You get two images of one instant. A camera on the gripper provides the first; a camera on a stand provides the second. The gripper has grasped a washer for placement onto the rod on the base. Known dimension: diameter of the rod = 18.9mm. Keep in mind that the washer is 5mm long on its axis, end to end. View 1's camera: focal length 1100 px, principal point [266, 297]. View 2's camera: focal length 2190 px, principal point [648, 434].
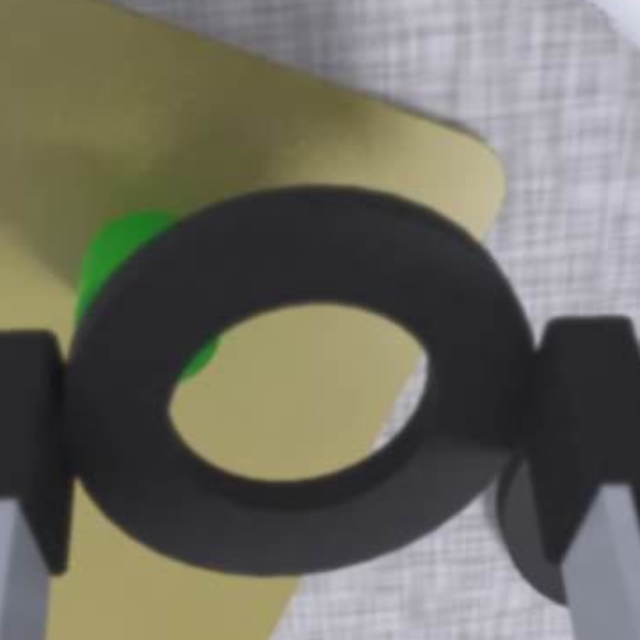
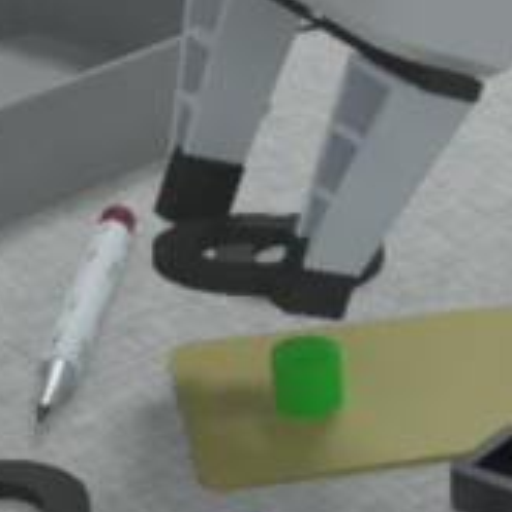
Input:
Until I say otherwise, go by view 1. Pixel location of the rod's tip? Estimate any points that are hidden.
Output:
[147, 328]
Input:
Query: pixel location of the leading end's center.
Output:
[297, 384]
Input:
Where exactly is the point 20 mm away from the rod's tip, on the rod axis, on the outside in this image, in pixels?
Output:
[143, 420]
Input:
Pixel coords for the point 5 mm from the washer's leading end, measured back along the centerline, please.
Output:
[304, 414]
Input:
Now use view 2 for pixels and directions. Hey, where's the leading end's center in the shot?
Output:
[251, 262]
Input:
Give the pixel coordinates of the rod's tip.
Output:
[305, 351]
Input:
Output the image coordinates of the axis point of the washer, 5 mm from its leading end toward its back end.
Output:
[250, 244]
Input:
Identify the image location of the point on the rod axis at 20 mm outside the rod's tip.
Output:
[300, 284]
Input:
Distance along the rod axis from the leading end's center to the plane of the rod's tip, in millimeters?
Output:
20.9 mm
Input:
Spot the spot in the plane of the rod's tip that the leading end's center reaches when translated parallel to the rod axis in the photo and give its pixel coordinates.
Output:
[257, 332]
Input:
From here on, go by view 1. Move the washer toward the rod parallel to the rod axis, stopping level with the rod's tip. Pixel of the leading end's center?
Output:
[282, 291]
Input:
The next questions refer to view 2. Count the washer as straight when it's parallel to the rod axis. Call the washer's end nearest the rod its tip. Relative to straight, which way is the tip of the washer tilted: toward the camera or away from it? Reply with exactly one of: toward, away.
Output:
toward
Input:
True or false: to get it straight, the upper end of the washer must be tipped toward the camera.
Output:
True
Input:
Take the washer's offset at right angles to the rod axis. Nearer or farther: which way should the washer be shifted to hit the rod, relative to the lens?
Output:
Nearer
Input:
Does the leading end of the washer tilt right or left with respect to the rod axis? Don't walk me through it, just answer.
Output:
left
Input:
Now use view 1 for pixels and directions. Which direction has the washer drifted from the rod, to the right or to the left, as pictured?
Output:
It has drifted to the right.
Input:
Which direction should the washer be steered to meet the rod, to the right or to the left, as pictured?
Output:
It should be steered to the left.
